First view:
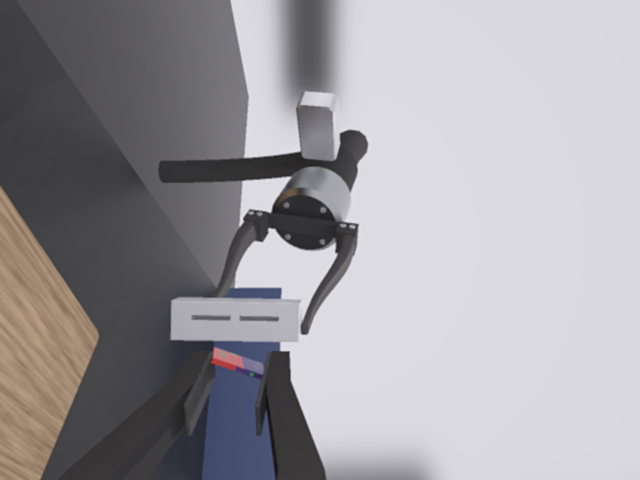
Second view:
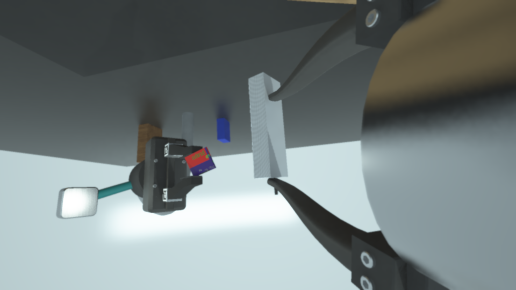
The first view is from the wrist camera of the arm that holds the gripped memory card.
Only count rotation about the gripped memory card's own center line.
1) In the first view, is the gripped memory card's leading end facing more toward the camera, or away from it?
away
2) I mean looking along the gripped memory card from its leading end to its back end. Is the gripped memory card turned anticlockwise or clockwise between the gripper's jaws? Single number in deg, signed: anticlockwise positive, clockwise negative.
21
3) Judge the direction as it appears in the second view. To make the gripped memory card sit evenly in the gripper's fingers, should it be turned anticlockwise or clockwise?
clockwise
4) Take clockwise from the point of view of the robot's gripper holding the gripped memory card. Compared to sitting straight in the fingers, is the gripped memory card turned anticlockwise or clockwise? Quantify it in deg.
21° clockwise
